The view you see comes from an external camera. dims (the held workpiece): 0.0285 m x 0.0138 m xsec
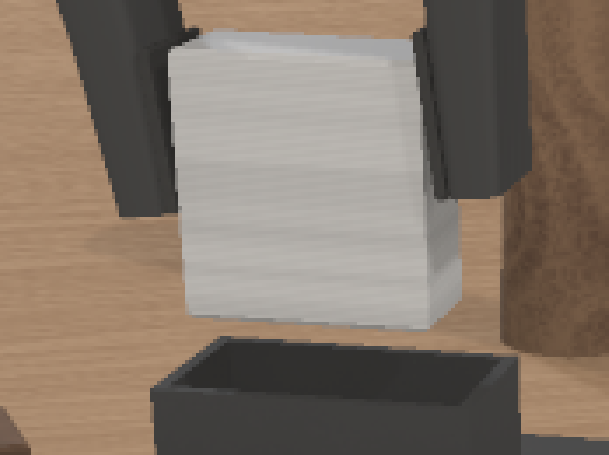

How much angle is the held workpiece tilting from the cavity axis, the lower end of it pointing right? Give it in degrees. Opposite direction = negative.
0
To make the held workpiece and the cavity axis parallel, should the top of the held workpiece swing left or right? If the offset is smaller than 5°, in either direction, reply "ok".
ok
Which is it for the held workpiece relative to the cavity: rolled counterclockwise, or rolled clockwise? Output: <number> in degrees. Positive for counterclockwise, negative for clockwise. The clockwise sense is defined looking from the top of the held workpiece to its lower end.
0
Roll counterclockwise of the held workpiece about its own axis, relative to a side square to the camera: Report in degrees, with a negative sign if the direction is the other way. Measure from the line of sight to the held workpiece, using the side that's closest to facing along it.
-19
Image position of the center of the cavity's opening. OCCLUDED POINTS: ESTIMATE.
[339, 372]
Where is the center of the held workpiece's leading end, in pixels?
[327, 311]
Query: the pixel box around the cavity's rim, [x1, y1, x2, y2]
[169, 340, 502, 406]
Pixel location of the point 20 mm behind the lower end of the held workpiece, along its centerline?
[317, 138]
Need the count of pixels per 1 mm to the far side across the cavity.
2.5
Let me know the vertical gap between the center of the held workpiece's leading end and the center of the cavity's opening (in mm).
7.3 mm
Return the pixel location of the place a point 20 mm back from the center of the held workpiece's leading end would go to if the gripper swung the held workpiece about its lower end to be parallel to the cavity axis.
[318, 138]
